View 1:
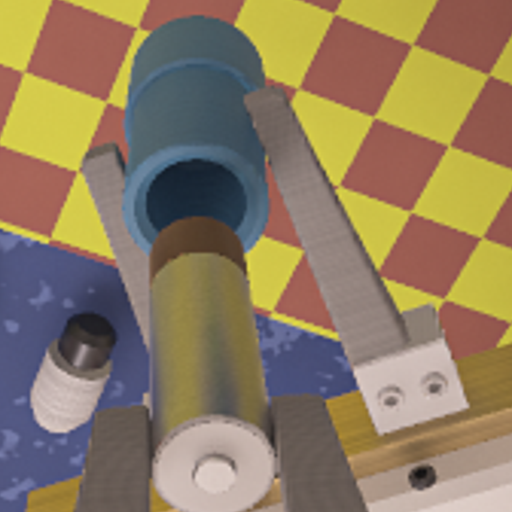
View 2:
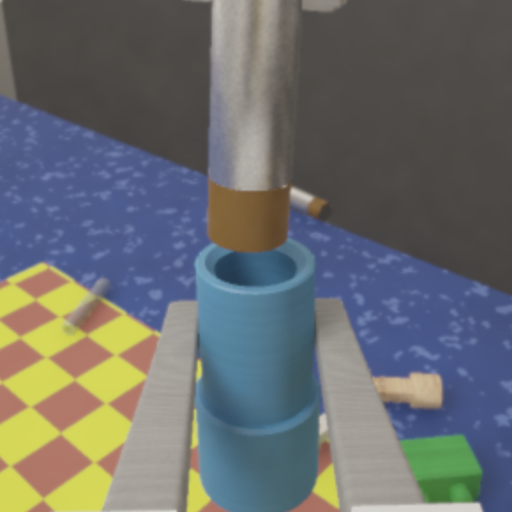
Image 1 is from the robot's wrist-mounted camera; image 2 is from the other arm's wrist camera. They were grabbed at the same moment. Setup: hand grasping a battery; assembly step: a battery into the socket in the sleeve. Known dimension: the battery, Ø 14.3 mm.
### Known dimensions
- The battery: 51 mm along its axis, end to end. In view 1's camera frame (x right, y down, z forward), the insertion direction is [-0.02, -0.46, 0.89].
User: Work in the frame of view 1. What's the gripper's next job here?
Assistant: Swing the battery's rear end 2 degrees to the left and 3 degrees further from the camera, pivoting on its leading end. Shift the battery 4.3 mm nearer to the camera. Then slide it straight in.
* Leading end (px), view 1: (197, 258)
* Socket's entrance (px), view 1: (196, 209)
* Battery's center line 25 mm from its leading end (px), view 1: (204, 349)
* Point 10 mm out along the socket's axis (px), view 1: (195, 242)
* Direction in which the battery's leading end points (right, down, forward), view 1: [-0.07, -0.42, 0.90]
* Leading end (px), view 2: (247, 235)
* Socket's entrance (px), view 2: (255, 260)
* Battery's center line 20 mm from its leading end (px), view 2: (252, 128)
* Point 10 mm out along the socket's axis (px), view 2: (254, 211)
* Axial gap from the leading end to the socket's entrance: 7.3 mm
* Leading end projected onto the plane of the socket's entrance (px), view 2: (248, 271)
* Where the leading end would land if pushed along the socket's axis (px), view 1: (197, 234)
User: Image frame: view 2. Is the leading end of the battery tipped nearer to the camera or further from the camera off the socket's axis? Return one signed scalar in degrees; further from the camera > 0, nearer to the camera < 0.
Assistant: -2
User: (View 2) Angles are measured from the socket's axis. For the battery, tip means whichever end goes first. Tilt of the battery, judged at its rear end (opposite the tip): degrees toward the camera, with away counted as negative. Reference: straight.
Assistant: -2°
